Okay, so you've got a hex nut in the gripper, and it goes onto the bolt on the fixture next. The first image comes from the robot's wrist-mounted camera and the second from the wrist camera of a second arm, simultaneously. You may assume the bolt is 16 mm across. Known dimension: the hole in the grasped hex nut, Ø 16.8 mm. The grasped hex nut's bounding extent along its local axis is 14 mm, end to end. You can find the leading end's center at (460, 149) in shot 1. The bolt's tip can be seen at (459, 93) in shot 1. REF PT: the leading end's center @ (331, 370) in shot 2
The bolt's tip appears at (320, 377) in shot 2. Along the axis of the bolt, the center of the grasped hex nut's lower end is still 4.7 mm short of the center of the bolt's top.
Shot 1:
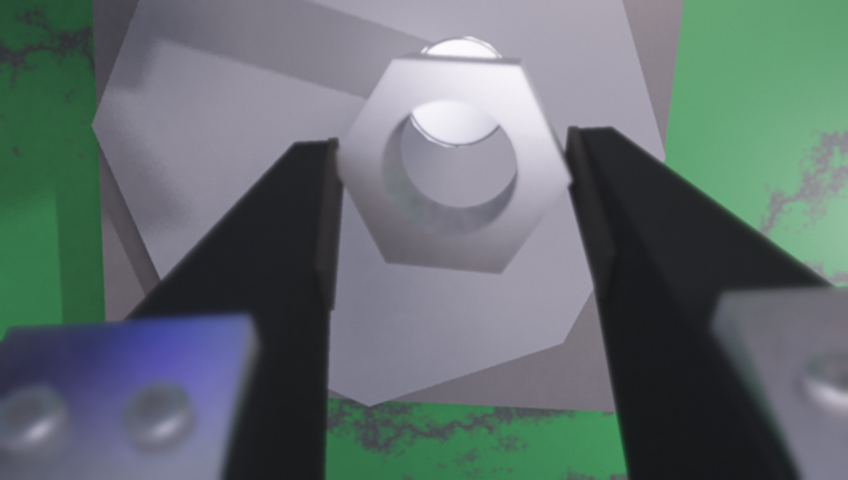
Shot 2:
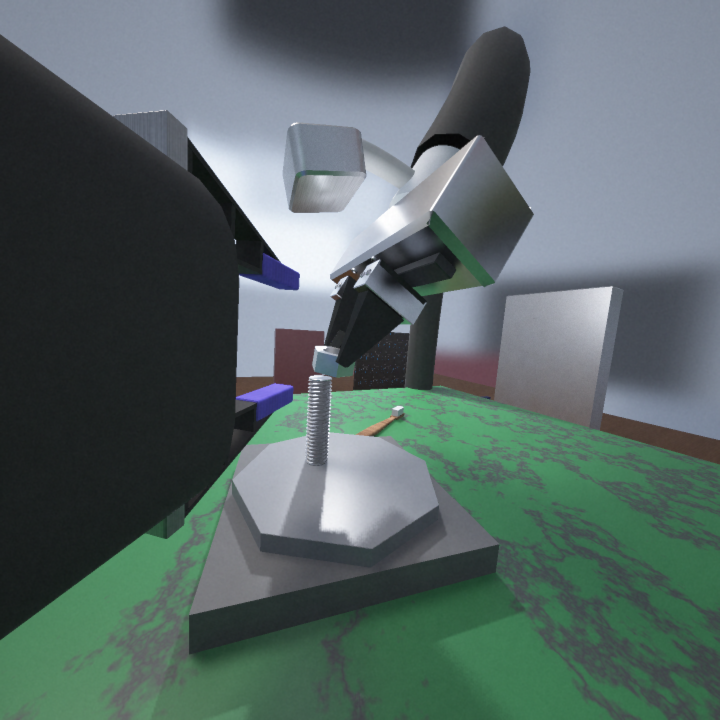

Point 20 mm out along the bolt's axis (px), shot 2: (322, 347)
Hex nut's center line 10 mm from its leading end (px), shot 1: (452, 164)
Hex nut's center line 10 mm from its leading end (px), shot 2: (334, 356)
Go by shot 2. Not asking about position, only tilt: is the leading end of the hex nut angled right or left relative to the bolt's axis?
Left
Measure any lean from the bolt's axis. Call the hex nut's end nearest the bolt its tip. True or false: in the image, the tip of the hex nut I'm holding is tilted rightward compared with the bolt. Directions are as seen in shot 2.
False
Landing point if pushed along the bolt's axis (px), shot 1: (458, 145)
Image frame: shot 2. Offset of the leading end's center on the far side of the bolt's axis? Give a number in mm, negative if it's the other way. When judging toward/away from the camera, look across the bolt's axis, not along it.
+1.7
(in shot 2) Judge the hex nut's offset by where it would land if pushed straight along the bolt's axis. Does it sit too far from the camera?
Yes.
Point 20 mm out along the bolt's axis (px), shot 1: (468, 98)
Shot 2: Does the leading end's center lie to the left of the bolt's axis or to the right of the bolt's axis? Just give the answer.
Right
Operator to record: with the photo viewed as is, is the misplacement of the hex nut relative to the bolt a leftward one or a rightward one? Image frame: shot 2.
Rightward
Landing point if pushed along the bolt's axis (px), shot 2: (331, 377)
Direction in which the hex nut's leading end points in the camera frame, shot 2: [-0.20, 0.96, 0.22]
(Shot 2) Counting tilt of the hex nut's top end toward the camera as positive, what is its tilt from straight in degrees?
7°
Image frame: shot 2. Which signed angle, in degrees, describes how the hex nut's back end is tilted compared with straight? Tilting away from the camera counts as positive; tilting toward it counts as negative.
-7°
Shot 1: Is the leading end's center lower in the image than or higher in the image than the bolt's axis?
Lower
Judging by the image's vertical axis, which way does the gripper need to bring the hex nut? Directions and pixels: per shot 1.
Up
